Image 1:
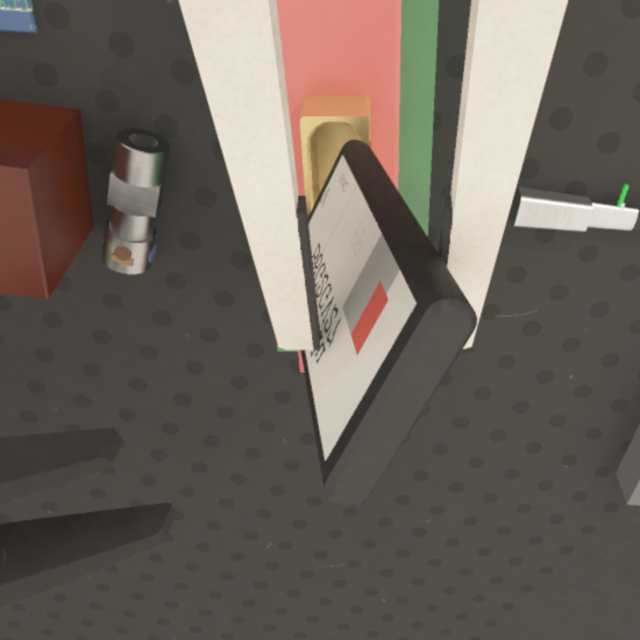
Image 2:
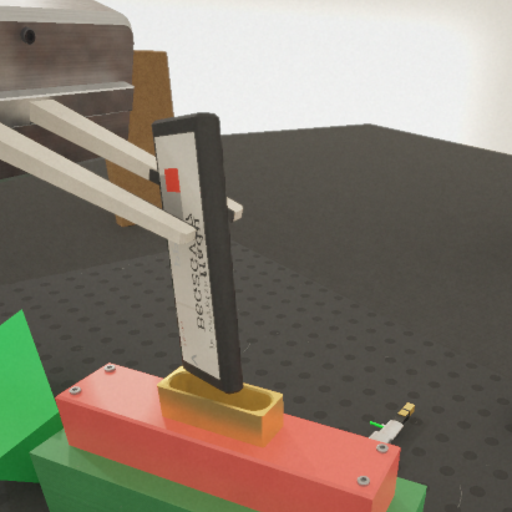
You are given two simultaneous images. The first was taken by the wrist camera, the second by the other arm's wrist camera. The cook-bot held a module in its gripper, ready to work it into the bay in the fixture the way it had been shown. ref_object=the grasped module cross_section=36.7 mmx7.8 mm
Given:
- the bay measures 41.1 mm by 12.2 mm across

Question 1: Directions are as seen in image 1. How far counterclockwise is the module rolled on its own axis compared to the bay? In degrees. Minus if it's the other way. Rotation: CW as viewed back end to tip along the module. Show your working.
Across its tip, its midline runs from (317,205) to (337,214)
Matched to the bay, that would run from (316,210) to (339,209)
So it's rolled about 29° clockwise
=> -29
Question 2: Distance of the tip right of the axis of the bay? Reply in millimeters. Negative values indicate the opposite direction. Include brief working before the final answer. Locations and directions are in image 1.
Tip at (327,210), bay at (338,204)
Gap along the axis ≈ 5.1 mm
Pushed straight in, it lands at (328,200)
Its miss has a component of 9.5 px left
Scale that way ≈ 4.07 px/mm
Offset = 9.5 / 4.07 = 2.3 mm
=> -2.3
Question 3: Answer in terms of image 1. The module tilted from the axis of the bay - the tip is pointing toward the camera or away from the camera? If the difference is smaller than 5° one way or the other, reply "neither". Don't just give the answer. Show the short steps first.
Tip at (327,210)
50 mm back along its center line: (360,302)
If it were straight, that would be at (314,336)
The difference has a component of 34.2 px toward the camera
At about 4.38 px/mm, that's 34.2 / 4.38 = 7.8 mm
Its back end leans asin(7.8 / 50) = 9° that way, so its tip points away from the camera
=> Away
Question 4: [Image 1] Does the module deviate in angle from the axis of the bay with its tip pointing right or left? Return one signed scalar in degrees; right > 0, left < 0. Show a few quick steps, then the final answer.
Tip at (327,210)
50 mm back along its center line: (360,302)
If it were straight, that would be at (314,336)
The difference has a component of 41.8 px right
At about 5.45 px/mm, that's 41.8 / 5.45 = 7.7 mm
Its back end leans asin(7.7 / 50) = 9° that way, so its tip points left
=> -9
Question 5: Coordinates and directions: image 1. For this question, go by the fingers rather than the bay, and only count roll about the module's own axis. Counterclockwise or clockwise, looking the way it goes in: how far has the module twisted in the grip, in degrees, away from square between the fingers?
clockwise, 28 degrees
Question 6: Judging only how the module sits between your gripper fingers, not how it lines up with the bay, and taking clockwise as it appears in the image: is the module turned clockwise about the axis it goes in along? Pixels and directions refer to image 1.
Yes
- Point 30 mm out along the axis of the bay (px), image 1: (332,270)
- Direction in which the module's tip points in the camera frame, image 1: [-0.18, -0.49, 0.85]
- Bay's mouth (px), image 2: (219,389)
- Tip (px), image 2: (212,380)
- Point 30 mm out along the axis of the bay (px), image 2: (212,315)
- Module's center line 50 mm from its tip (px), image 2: (196,236)
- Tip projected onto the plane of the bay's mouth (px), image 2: (213,391)
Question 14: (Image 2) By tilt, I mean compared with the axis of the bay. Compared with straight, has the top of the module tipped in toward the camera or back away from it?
It has tipped 13 degrees back away from the camera.
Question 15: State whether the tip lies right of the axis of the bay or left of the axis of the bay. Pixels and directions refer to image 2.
Left
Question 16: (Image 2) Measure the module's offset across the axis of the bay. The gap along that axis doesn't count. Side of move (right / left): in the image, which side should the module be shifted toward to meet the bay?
Right
